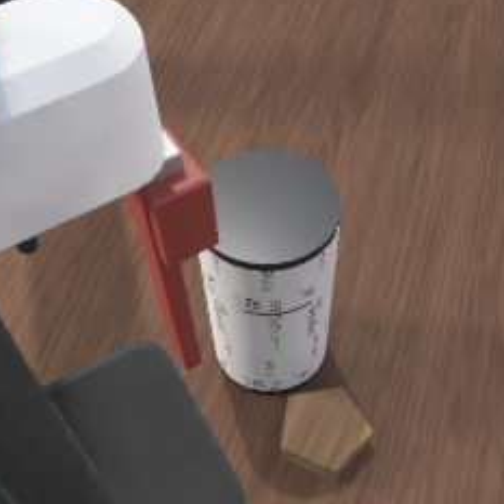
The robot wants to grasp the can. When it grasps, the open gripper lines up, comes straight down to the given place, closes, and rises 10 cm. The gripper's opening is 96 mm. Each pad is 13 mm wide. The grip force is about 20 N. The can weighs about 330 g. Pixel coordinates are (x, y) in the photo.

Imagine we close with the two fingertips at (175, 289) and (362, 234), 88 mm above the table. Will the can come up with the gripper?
Yes.
